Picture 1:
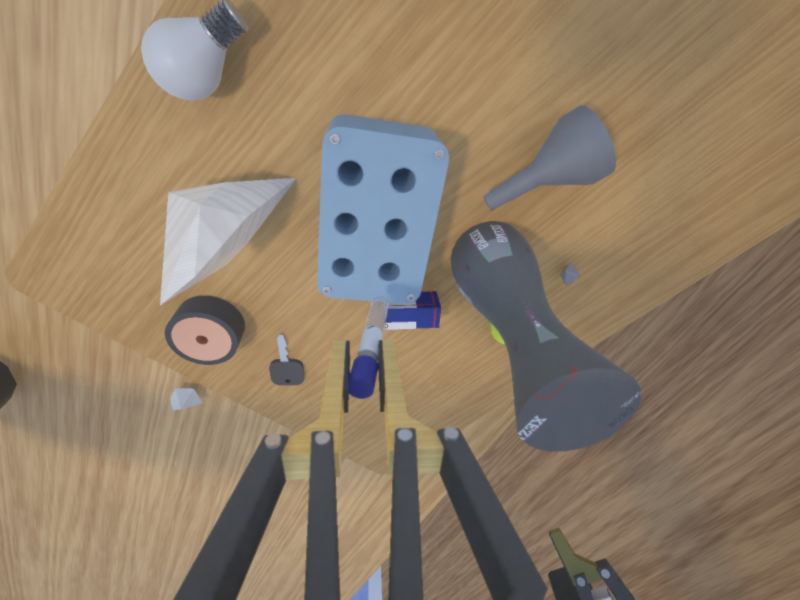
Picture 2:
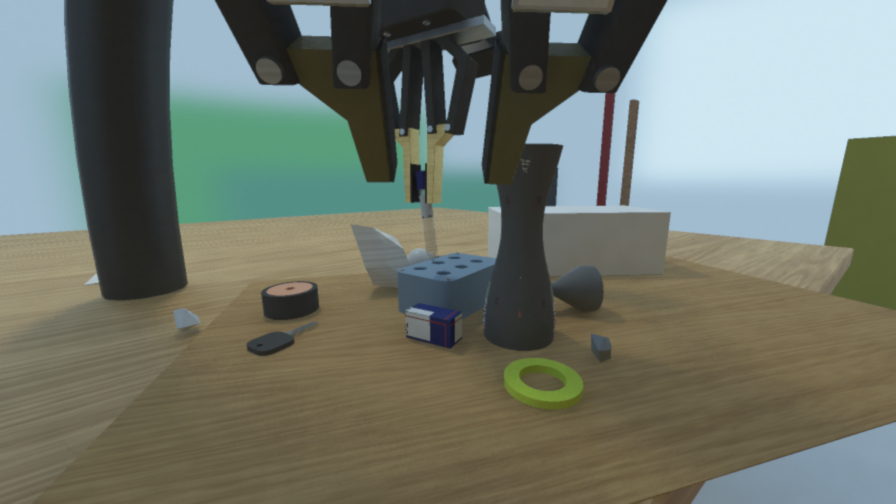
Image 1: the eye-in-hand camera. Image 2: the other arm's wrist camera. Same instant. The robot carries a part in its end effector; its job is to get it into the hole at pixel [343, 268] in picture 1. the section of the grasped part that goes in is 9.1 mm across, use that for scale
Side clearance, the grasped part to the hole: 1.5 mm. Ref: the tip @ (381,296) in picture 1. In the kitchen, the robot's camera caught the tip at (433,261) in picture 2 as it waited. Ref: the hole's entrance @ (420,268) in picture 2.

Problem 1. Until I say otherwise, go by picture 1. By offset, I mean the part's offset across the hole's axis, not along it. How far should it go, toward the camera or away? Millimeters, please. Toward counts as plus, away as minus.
+11.5 mm
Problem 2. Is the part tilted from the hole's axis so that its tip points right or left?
right
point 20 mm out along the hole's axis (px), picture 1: (341,287)
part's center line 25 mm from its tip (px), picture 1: (375,321)
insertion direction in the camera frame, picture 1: [-0.09, -0.56, 0.82]
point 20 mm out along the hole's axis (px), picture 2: (419,245)
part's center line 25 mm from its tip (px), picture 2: (429,230)
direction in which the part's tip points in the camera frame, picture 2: [0.11, 0.99, 0.08]
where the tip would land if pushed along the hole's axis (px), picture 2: (433,274)
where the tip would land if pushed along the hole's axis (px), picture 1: (380,286)
